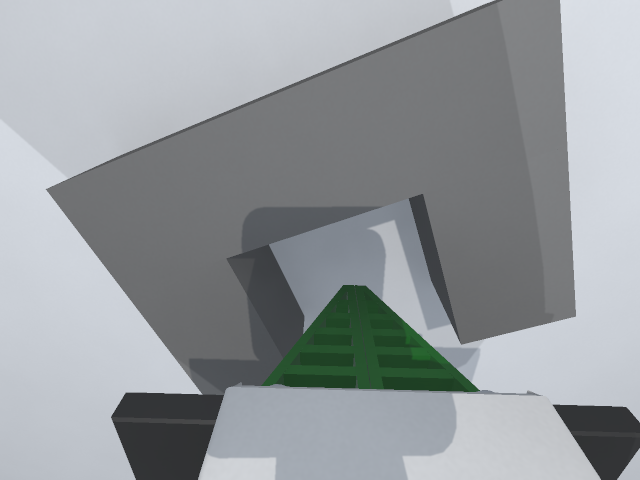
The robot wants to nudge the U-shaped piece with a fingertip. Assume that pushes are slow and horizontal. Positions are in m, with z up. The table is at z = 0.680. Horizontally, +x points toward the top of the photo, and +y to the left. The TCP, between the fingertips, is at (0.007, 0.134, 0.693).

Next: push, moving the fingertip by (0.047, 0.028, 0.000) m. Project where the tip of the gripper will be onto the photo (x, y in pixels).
(255, 141)

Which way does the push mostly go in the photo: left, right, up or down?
up

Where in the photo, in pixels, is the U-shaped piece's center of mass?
(324, 212)

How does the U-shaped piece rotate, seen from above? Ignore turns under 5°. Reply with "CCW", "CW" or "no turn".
CW

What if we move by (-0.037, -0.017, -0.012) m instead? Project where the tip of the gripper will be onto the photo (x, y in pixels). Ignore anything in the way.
(389, 351)

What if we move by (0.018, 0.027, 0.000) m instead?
(266, 241)
